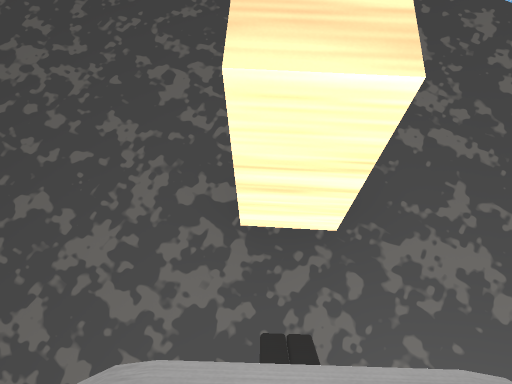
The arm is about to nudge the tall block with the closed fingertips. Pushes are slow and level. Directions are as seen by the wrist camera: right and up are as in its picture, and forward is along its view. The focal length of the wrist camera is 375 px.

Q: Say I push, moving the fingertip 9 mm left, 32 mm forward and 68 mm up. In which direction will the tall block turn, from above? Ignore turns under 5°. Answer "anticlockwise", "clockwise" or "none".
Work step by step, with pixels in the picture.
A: The push goes from [285, 361] to [259, 174].
In the picture, it goes mostly up.
The center of mass is at [299, 146]. Projected to the push's height, it's at [291, 191].
The push's line passes left of the center of mass.
Pushing up, left of the center of mass, turns it clockwise.
Answer: clockwise
